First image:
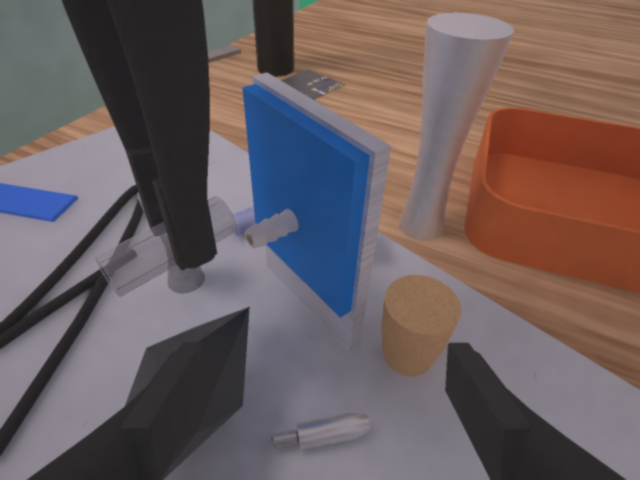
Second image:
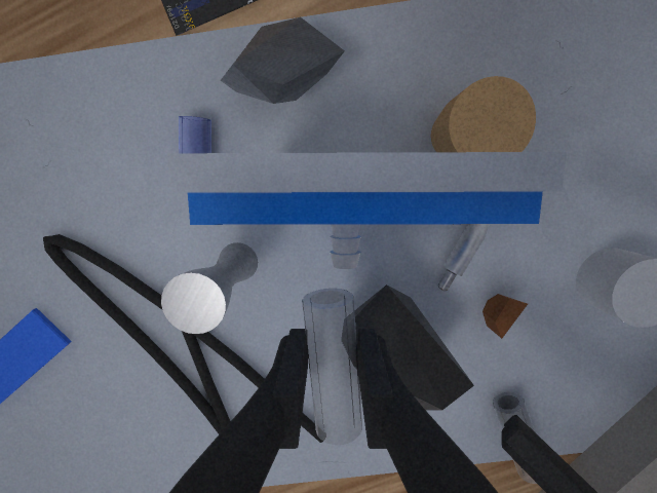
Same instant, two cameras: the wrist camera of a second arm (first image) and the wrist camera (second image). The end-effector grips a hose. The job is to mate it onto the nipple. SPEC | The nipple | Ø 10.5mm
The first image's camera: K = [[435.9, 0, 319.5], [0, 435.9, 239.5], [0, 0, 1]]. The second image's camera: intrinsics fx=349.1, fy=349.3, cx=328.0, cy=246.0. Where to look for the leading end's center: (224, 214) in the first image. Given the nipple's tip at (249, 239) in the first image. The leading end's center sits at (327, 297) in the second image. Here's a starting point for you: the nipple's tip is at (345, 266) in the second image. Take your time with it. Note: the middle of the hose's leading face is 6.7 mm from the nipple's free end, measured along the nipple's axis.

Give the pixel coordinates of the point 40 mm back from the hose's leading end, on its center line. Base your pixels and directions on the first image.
(129, 265)

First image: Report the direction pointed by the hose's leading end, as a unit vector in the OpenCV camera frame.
[0.73, -0.48, 0.49]

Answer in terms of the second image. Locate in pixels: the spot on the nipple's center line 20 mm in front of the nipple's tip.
(344, 320)

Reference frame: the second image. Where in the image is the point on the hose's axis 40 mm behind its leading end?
(337, 406)

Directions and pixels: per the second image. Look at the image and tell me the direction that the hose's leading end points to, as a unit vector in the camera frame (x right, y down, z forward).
[-0.08, -0.97, -0.24]

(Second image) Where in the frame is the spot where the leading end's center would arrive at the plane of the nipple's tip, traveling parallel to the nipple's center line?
(327, 276)

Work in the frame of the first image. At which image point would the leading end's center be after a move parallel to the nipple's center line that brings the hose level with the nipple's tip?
(239, 208)

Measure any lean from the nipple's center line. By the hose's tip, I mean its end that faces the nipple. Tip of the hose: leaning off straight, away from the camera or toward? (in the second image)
Toward

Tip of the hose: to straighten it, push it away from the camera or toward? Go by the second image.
Away

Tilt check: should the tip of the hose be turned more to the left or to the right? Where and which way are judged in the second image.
right

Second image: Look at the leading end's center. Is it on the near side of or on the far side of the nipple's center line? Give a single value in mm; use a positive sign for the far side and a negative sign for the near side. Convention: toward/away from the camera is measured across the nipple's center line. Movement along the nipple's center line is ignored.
-12.8

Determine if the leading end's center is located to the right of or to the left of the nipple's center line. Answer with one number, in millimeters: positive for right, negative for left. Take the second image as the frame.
-5.8
